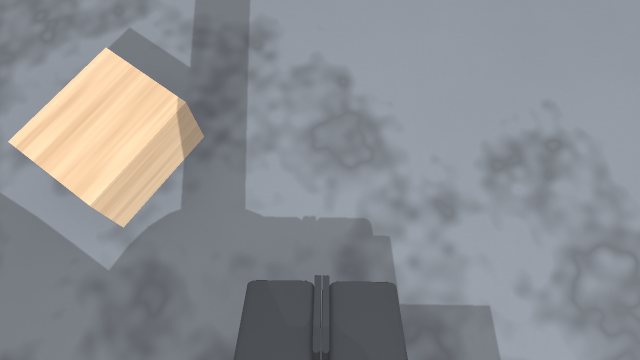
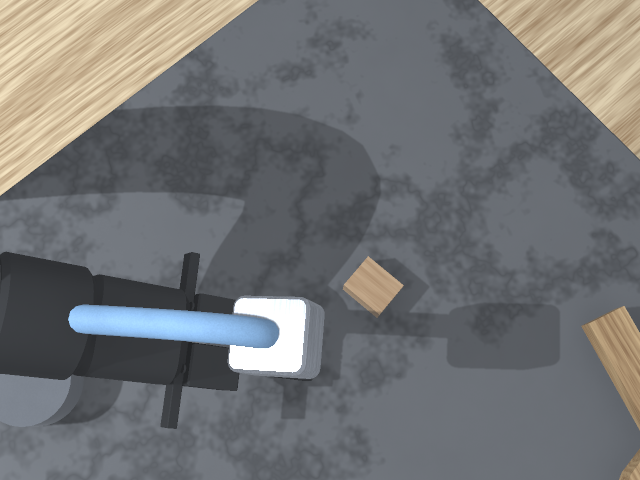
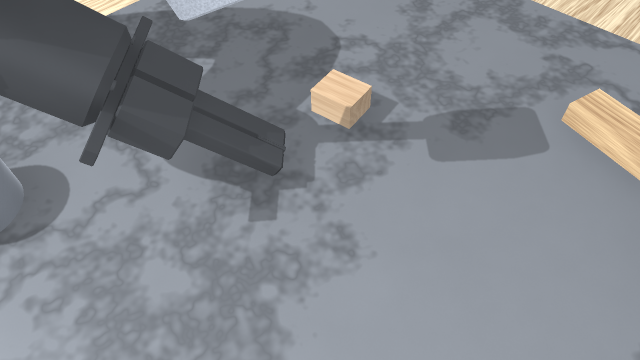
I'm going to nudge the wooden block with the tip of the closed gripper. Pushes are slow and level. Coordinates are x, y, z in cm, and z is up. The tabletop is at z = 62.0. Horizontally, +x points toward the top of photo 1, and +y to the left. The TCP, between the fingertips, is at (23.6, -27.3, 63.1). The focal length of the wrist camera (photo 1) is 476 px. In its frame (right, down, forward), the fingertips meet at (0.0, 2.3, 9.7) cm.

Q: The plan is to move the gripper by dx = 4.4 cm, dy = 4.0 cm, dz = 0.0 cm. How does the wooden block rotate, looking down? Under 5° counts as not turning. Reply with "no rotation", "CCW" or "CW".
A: CCW
